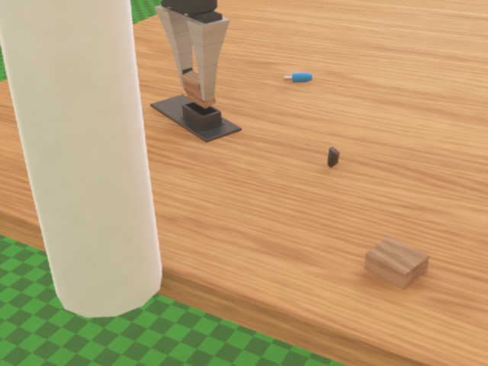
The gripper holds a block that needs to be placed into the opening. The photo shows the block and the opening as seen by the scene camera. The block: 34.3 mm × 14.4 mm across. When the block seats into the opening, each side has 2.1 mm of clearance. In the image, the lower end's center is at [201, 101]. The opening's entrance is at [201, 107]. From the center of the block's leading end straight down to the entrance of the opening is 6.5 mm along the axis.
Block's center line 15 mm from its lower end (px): [198, 88]
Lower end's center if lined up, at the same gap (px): [200, 102]
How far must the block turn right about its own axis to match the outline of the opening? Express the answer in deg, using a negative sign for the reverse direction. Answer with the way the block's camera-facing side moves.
-1
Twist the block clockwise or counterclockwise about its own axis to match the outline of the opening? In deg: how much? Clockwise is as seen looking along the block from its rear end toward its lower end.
1 deg clockwise
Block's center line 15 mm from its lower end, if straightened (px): [200, 87]
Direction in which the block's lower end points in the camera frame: [0.21, 0.77, 0.60]
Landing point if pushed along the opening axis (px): [202, 106]
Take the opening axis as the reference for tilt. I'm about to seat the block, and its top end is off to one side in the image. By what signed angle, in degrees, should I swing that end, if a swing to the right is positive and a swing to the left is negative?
10°
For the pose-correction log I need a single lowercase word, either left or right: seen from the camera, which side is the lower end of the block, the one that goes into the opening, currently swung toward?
right
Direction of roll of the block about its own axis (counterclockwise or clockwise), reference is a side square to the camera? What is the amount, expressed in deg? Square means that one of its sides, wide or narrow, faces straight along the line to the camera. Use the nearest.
26 deg counterclockwise
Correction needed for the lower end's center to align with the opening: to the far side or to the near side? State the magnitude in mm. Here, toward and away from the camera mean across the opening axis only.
Hard to tell from this view: probably between 13.0 mm to the near side and 1.0 mm to the near side. I'd look again from closer, or from another side.
